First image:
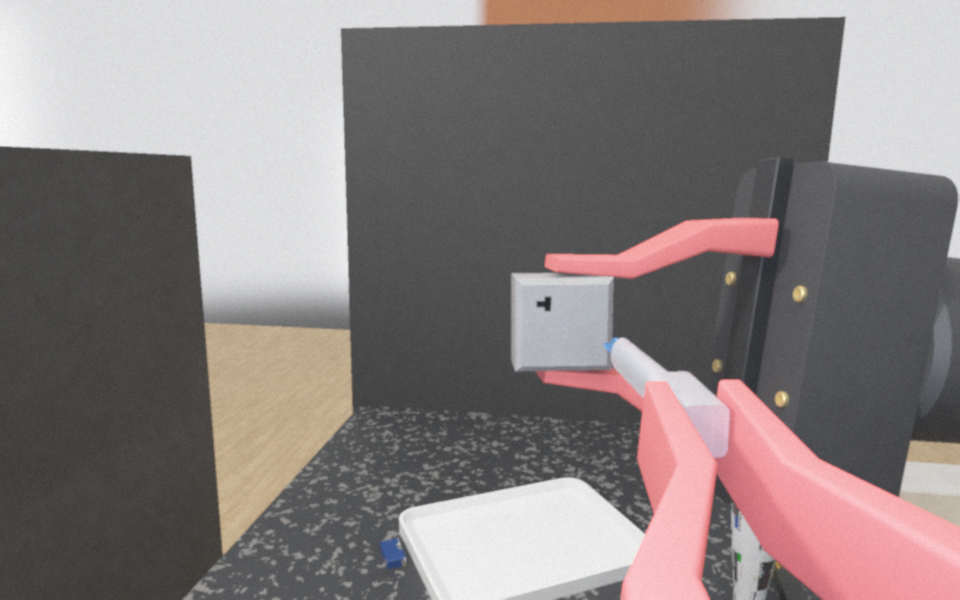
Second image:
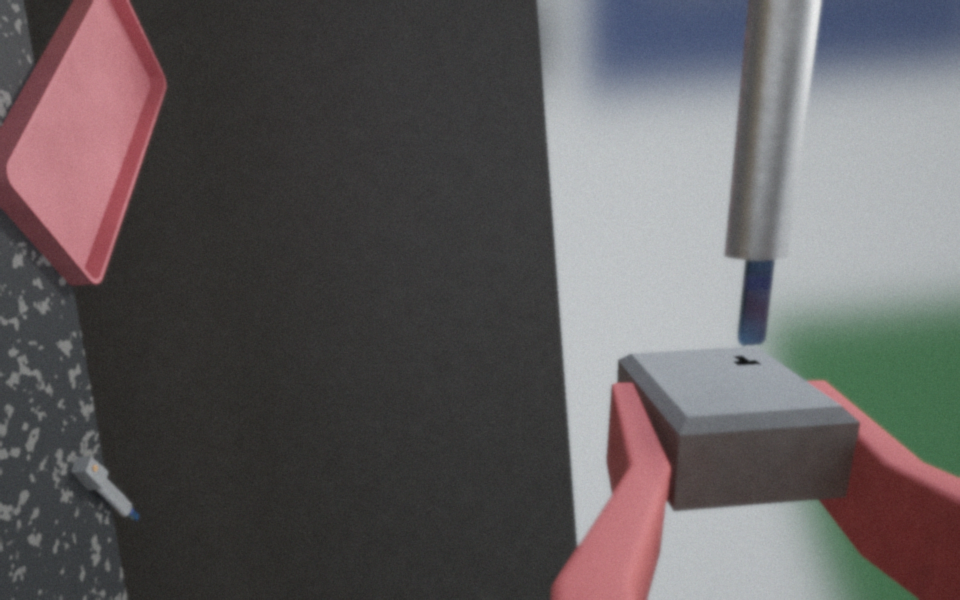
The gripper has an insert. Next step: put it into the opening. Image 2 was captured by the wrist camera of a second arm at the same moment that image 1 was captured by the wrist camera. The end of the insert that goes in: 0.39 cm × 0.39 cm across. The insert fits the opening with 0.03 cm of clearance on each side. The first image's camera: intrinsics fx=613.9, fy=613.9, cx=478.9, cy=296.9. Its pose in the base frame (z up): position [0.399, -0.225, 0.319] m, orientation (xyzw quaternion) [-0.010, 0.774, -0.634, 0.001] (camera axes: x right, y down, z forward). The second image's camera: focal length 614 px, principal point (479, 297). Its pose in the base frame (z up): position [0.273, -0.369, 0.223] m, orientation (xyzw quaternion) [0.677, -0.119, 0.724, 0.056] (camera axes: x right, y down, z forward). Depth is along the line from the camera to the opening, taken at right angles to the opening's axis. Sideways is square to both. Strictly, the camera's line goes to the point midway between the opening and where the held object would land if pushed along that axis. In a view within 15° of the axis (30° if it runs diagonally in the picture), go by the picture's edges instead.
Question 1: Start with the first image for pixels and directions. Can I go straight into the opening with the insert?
Not yet. Move the insert 0.0185 m left and 0.0103 m up in the image. Then guide it straight in.
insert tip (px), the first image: (609, 343)
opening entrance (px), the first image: (543, 304)
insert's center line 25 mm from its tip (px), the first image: (633, 365)
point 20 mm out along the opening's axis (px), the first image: (553, 315)
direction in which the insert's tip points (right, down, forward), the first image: [-0.03, -0.14, 0.99]
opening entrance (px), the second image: (743, 360)
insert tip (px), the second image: (746, 342)
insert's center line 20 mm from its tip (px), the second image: (760, 215)
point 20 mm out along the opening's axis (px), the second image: (754, 259)
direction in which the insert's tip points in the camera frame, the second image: [0.02, 0.96, 0.29]
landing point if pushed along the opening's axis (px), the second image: (739, 407)
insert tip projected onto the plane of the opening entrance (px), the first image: (601, 336)

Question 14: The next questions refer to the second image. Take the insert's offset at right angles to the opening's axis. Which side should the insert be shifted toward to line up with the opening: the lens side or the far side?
the far side
